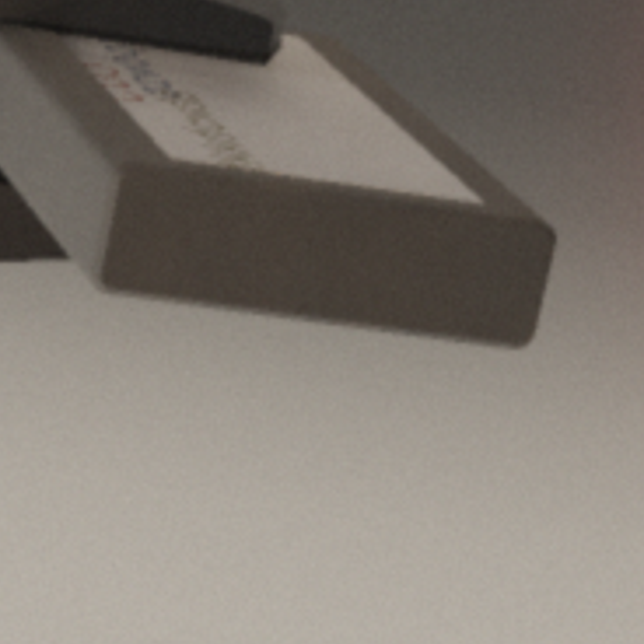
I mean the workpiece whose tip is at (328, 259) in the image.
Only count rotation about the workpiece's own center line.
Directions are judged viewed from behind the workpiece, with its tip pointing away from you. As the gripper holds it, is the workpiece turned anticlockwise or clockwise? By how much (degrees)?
Anticlockwise, 5°

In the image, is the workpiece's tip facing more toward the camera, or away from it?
Toward
